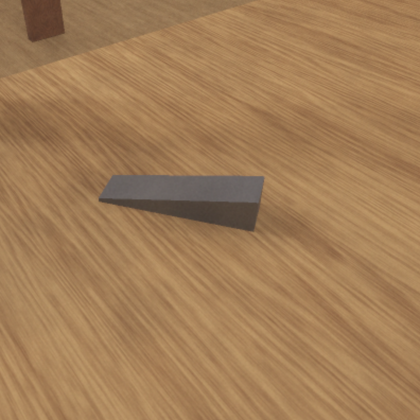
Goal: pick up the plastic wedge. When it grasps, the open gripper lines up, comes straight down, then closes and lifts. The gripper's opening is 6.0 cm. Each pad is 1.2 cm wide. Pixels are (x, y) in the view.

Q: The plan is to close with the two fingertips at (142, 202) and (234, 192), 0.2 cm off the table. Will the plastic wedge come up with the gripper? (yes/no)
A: no
